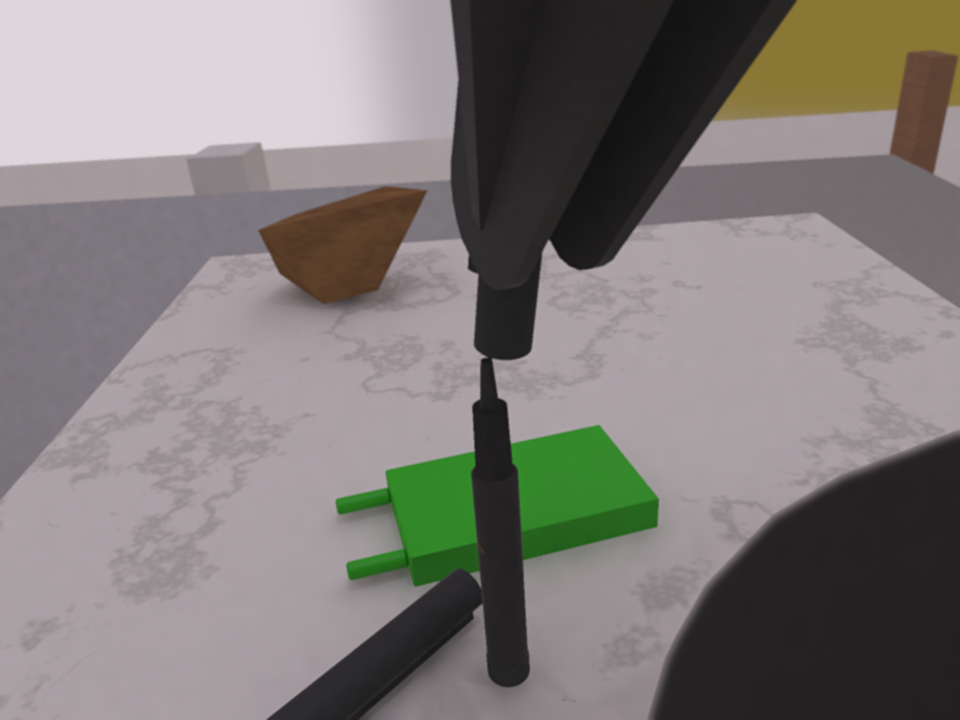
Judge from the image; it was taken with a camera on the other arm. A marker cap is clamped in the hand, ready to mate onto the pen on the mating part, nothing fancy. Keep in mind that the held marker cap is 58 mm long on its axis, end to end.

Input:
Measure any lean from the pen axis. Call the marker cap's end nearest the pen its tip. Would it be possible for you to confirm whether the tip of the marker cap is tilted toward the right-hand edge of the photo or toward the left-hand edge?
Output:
It is tilted toward the left-hand edge.
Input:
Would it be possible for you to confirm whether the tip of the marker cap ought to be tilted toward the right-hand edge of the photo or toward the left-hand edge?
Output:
It ought to be tilted toward the right-hand edge.
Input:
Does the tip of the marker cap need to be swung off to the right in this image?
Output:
Yes.
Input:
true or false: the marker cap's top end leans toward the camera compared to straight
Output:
true
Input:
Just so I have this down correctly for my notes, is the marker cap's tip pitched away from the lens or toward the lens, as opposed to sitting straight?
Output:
Away
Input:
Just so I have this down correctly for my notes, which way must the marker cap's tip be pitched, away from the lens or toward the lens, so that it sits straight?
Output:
Toward
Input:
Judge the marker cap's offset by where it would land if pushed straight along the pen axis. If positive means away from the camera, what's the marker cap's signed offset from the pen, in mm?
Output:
+1 mm
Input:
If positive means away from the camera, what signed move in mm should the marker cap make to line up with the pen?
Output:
-1 mm
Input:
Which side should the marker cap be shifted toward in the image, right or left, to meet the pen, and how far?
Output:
Left, 3 mm
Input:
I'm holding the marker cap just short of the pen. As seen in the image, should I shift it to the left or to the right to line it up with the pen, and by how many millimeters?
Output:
To the left, 3 mm
